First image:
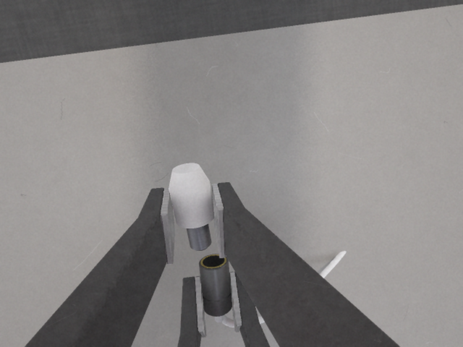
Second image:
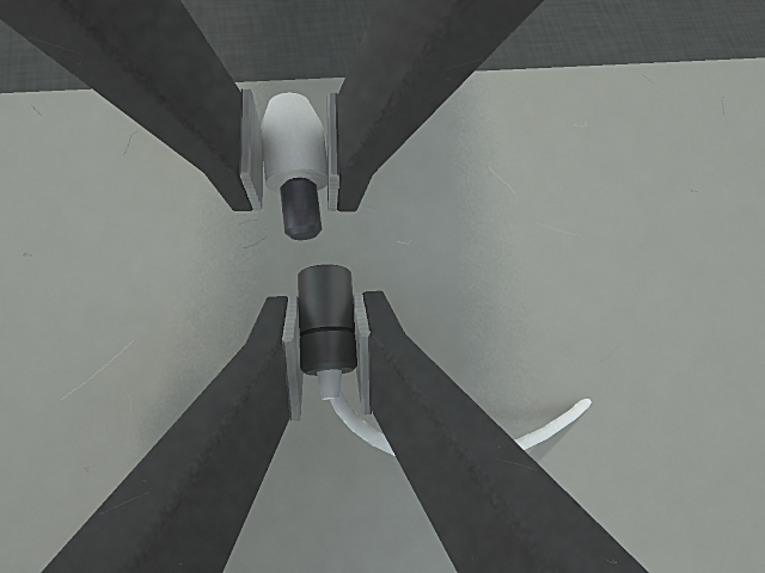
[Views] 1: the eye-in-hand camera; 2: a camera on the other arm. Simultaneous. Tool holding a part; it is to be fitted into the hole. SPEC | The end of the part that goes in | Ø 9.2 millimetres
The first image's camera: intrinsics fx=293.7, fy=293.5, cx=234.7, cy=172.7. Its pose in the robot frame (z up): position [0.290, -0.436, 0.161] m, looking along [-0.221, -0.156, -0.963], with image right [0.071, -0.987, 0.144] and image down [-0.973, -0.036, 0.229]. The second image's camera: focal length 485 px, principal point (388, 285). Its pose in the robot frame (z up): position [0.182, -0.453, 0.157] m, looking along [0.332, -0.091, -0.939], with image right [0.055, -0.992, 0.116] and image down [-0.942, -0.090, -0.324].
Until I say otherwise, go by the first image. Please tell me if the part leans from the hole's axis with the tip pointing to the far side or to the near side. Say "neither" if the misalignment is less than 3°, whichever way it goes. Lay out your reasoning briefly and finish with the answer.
If it were straight, the part would be seen about 63° from end-on
It's seen about 55° from end-on
Its tail end leans 63 - 55 = 8° to the near side, so its tip points to the far side
=> far side

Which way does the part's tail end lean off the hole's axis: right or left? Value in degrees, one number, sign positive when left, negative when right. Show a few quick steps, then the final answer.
Tip at (201, 246)
30 mm back along its center line: (188, 181)
If it were straight, that would be at (193, 177)
The difference has a component of 5.3 px left
At about 2.6 px/mm, that's 5.3 / 2.6 = 2.0 mm
Its tail end leans asin(2.0 / 30) = 4° that way, so its tip points right
=> 4

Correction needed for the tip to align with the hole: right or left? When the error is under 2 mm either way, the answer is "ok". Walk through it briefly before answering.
Tip at (201, 246), hole at (213, 261)
Gap along the axis ≈ 9.1 mm
Pushed straight in, it lands at (203, 265)
Its miss has a component of 10.6 px left
Scale that way ≈ 2.33 px/mm
Offset = 10.6 / 2.33 = 4.5 mm
=> right

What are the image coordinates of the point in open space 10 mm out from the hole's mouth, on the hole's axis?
(211, 240)

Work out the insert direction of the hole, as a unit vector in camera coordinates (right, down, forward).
[0.07, 0.97, 0.24]

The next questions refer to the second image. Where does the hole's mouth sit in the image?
(324, 273)

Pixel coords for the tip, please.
(304, 236)

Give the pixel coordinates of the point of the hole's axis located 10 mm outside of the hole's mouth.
(322, 236)

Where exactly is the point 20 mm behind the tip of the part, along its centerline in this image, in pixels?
(295, 160)

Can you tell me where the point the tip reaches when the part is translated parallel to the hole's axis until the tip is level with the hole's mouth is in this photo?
(305, 271)

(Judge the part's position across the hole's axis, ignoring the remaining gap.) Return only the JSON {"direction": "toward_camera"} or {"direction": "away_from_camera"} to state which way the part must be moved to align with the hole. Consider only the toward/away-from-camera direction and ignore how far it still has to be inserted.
{"direction": "away_from_camera"}

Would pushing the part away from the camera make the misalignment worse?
No
